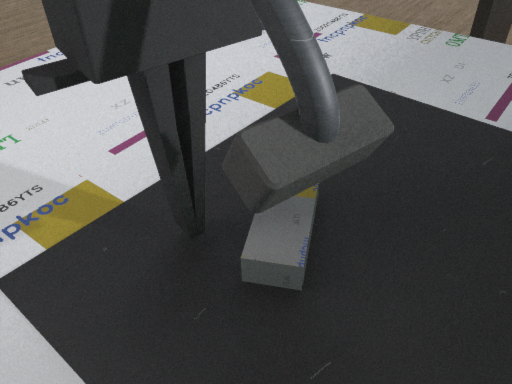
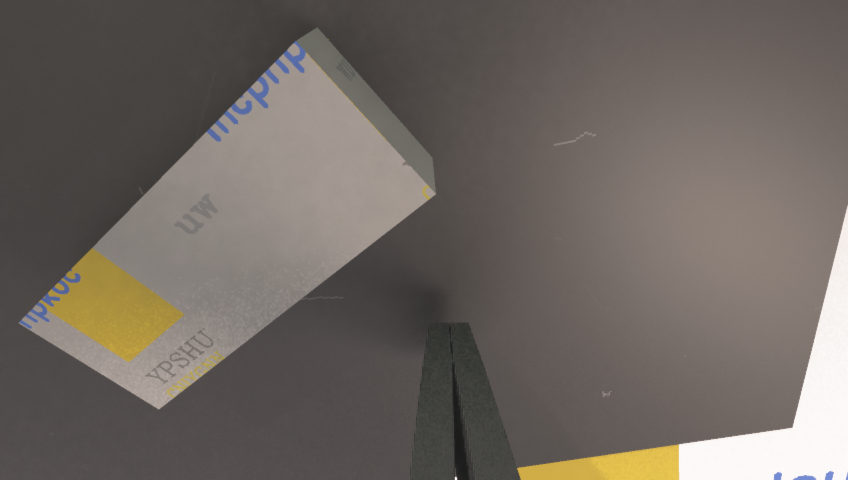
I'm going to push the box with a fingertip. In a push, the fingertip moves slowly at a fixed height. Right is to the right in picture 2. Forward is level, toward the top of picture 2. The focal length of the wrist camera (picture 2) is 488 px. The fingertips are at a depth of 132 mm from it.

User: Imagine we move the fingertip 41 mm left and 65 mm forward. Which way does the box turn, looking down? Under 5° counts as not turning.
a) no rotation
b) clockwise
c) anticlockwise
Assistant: c
